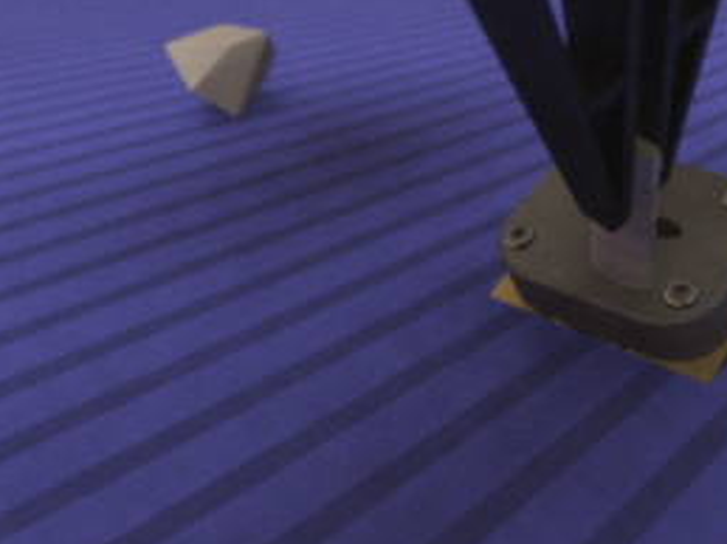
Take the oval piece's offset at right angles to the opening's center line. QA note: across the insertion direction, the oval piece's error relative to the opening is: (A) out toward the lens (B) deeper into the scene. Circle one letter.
A

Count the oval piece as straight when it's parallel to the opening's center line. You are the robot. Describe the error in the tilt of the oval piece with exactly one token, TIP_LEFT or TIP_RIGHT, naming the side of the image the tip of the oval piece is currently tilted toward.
TIP_LEFT

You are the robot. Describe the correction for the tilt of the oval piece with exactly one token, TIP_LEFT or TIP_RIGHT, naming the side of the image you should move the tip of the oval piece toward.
TIP_RIGHT

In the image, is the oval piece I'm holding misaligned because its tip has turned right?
No

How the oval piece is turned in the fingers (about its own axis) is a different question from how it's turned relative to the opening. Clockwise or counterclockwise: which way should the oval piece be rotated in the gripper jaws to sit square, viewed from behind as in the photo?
Clockwise

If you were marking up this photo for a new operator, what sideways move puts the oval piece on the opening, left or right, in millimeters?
Right, 6.6 mm
